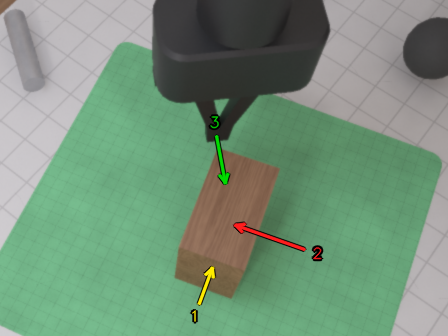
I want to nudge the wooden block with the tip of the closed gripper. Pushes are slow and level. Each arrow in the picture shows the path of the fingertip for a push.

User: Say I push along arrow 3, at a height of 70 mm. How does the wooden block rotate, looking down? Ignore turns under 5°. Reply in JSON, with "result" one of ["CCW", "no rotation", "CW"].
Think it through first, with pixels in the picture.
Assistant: The push goes from [216, 136] to [225, 182].
In the picture, it goes mostly down.
The center of mass is at [224, 225]. Projected to the push's height, it's at [229, 211].
The push's line passes through the center of mass.
Pushing down, through the center of mass, slides it with almost no turn.
Answer: {"result": "no rotation"}
